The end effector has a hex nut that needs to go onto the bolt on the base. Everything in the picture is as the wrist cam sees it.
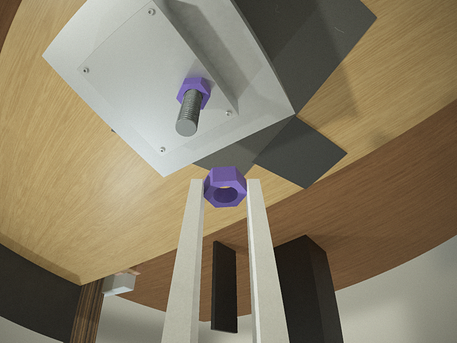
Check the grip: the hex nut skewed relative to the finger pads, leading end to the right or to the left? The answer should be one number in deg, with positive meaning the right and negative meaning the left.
-3
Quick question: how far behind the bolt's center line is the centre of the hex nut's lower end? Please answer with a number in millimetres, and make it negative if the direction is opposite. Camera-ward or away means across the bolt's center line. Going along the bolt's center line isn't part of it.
17.2
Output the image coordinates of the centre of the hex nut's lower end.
x=224, y=180
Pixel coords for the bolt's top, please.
x=185, y=128
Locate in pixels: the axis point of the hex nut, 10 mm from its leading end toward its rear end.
x=225, y=194
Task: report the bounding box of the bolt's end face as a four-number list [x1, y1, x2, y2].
[175, 119, 196, 137]
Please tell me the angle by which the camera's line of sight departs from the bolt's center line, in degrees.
35°
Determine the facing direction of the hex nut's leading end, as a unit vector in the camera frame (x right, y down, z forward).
[-0.05, -0.68, 0.73]
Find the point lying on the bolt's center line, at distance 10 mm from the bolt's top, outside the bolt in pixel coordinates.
x=183, y=139
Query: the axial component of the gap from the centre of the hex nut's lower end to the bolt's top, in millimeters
18.2 mm
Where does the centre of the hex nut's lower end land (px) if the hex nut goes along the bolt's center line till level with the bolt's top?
x=224, y=156
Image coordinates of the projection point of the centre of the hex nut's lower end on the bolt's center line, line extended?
x=181, y=150
